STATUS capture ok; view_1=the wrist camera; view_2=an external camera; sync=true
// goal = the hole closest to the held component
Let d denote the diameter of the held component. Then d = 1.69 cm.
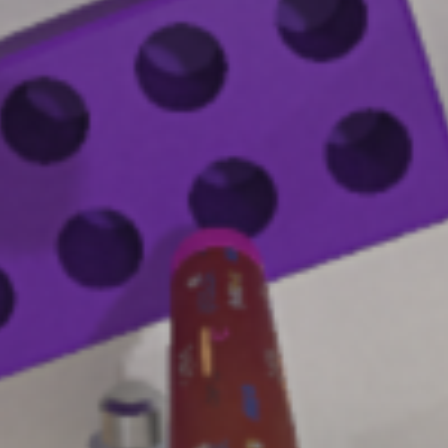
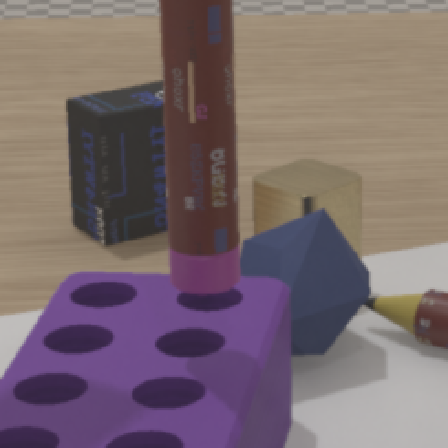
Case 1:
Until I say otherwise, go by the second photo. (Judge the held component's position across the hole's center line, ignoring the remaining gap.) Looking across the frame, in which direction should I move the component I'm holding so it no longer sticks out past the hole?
To the left.
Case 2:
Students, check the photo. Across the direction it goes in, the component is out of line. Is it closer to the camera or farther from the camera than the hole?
Closer
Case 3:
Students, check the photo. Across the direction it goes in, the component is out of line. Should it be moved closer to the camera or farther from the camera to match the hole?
Farther
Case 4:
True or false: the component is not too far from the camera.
True
